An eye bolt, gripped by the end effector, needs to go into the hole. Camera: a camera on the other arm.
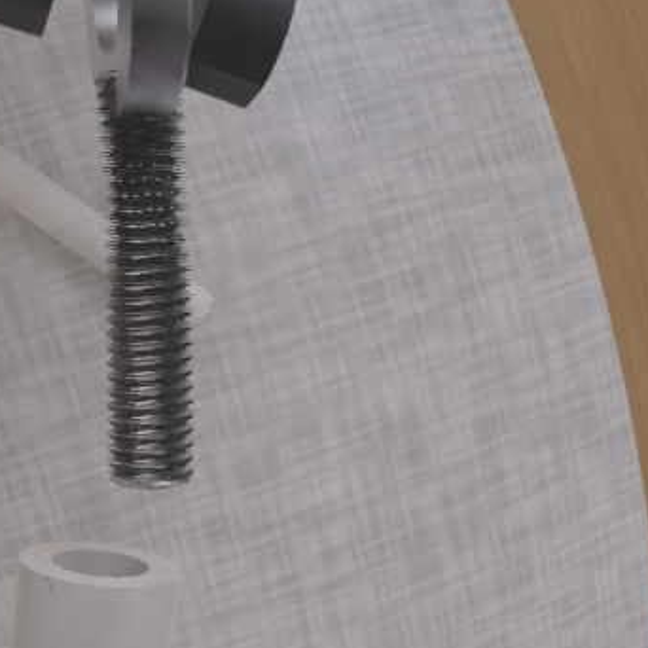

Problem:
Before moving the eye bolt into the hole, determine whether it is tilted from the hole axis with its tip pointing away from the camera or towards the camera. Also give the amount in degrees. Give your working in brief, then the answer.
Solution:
If it were straight, the eye bolt would be seen about 80° from end-on
It's seen about 74° from end-on
Its rear end leans 80 - 74 = 6° towards the camera, so its tip points away from the camera
Final answer: away, 6°
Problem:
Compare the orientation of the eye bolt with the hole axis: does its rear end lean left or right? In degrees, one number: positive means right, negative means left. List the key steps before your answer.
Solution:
Tip at (150, 478)
20 mm back along its center line: (140, 114)
If it were straight, that would be at (174, 119)
The difference has a component of 33.8 px left
At about 18.25 px/mm, that's 33.8 / 18.25 = 1.9 mm
Its rear end leans asin(1.9 / 20) = 5° that way, so its tip points right
Final answer: -5
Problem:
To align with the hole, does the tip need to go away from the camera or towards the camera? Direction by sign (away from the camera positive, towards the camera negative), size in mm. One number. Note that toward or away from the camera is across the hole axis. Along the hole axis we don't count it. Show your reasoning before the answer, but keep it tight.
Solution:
Tip at (150, 478), hole at (100, 563)
Gap along the axis ≈ 6.1 mm
Pushed straight in, it lands at (138, 581)
Its miss has a component of 14.7 px towards the camera
Scale that way ≈ 4.51 px/mm
Offset = 14.7 / 4.51 = 3.3 mm
Final answer: 3.3
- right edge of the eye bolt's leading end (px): (192, 478)
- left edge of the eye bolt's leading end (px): (107, 477)
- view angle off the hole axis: 75°
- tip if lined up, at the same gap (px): (110, 464)
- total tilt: 8°
